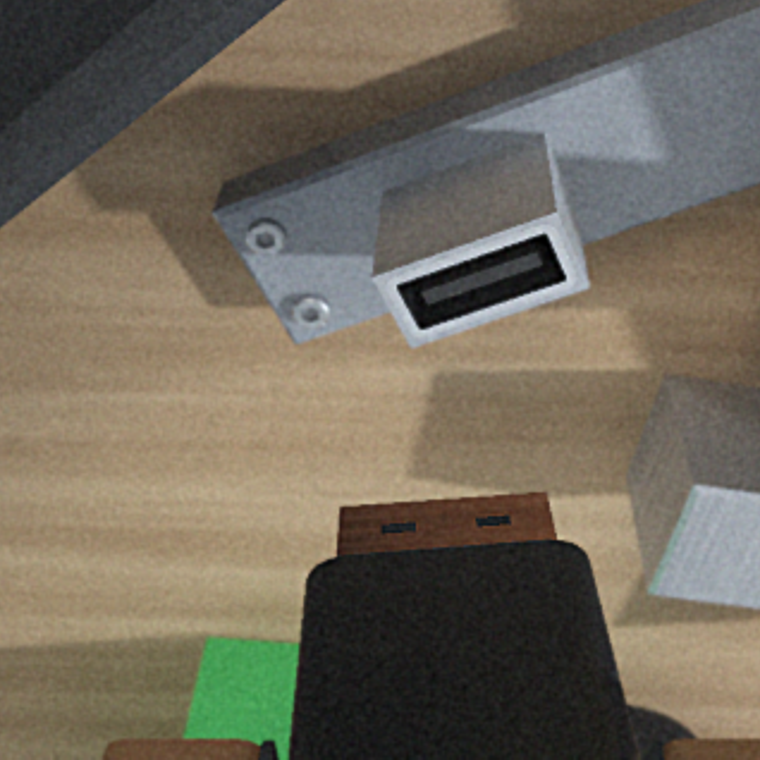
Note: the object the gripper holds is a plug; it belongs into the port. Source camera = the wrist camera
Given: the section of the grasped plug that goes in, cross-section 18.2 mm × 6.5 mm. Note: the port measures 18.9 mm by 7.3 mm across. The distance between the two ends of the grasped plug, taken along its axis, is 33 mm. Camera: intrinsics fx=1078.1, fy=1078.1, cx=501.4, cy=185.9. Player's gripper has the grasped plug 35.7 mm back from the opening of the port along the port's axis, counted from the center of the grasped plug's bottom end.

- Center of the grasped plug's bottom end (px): (445, 527)
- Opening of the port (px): (481, 282)
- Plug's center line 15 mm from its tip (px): (454, 656)
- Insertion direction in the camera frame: [-0.03, -0.50, 0.87]
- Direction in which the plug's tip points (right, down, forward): [-0.10, -0.36, 0.93]
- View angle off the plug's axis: 39°
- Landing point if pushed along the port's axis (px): (448, 293)
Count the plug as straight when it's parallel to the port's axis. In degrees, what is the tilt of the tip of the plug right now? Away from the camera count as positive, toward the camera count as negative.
+9°
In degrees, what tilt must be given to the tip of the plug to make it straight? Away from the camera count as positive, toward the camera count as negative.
-9°
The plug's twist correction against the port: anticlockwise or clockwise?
The twist correction is anticlockwise.
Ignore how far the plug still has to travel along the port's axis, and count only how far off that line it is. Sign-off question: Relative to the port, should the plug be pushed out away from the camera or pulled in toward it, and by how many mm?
In toward the camera, 1.4 mm
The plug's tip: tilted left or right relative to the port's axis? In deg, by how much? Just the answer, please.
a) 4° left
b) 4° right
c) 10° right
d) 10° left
a
